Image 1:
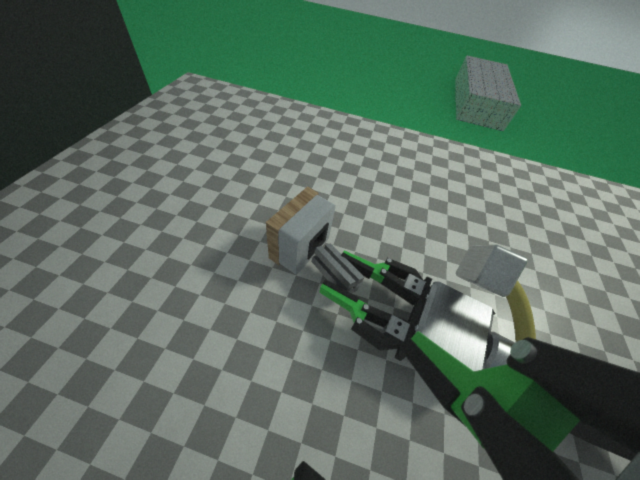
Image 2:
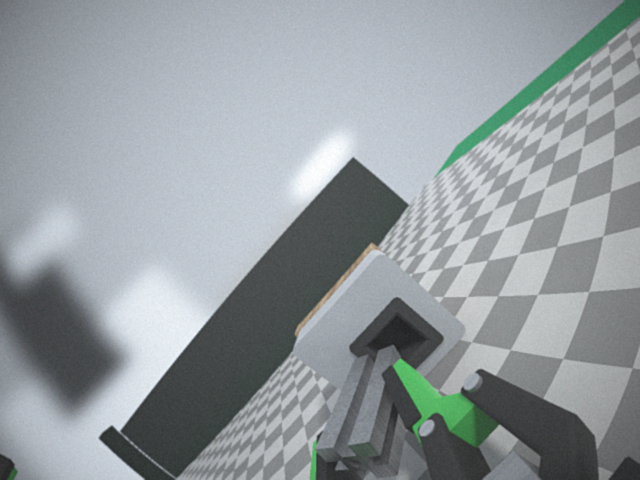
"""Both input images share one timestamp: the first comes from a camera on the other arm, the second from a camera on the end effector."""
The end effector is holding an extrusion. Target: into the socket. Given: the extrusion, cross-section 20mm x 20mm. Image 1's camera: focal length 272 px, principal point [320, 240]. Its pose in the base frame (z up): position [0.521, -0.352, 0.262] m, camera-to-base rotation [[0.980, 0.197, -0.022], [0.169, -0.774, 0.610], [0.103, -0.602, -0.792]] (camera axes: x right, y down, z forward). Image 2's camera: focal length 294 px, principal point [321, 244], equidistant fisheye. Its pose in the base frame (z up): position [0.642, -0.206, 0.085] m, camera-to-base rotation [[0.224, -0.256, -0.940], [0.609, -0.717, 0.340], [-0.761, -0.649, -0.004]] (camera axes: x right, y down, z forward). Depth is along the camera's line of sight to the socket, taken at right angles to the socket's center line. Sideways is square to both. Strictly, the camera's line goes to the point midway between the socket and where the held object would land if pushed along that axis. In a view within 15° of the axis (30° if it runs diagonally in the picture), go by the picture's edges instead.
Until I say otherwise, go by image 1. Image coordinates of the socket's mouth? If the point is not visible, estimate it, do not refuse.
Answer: [318, 241]
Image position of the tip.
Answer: [320, 252]
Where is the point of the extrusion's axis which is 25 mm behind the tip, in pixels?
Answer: [335, 268]
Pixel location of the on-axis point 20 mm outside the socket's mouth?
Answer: [333, 251]
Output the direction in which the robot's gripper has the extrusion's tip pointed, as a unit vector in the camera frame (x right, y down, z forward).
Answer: [-0.60, -0.62, 0.51]
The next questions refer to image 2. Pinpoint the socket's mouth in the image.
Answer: [397, 344]
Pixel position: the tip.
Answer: [383, 368]
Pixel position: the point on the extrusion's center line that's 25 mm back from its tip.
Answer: [373, 407]
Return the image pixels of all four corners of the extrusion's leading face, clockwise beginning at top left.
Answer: [354, 359], [393, 344], [413, 377], [375, 389]
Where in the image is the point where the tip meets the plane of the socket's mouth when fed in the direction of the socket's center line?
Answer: [381, 358]
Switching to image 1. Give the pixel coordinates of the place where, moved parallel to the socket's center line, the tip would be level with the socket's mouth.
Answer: [313, 247]
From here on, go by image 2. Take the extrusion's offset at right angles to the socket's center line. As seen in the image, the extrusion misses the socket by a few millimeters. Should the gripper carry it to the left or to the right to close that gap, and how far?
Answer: To the right, 10.0 mm
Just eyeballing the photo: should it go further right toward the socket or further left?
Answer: It should go further right.
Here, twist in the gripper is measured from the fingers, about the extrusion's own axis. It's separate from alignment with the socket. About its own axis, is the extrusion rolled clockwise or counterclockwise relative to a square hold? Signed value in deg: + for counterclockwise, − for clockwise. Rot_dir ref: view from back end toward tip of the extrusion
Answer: -19
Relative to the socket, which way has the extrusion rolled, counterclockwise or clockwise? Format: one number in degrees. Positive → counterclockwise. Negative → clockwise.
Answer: -18
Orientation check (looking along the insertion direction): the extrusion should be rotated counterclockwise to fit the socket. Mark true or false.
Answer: True
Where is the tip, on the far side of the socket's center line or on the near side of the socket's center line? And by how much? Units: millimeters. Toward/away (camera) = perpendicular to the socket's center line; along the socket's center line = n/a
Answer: 3.9 mm to the far side
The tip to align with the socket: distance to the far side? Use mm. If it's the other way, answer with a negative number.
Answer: -3.9
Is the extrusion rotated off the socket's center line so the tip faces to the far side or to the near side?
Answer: Near side
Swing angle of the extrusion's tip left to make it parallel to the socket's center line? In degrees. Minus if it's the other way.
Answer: 19
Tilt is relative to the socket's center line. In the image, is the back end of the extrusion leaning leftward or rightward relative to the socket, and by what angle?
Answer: Leftward, 19°
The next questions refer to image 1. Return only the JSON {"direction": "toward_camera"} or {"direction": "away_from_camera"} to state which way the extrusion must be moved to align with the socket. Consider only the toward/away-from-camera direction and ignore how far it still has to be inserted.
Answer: {"direction": "away_from_camera"}
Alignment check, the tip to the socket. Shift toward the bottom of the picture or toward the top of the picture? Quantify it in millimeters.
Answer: 8.4 mm up
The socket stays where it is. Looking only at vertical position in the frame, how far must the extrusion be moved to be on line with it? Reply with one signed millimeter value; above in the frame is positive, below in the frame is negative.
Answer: +8.4 mm
